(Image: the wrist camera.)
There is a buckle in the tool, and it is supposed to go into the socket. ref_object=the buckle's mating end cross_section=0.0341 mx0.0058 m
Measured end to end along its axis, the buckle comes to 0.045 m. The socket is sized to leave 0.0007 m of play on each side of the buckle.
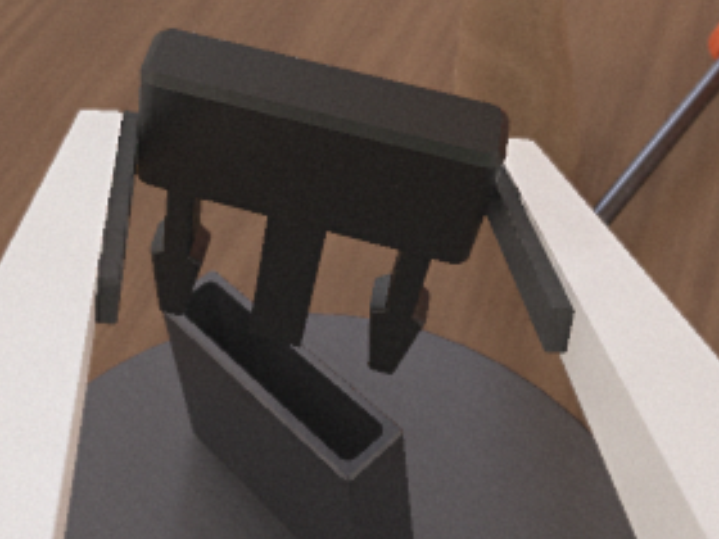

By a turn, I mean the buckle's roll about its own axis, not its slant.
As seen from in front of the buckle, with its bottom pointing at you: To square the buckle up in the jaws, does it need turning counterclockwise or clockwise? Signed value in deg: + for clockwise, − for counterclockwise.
13.3
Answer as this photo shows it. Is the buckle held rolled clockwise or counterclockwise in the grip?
Clockwise
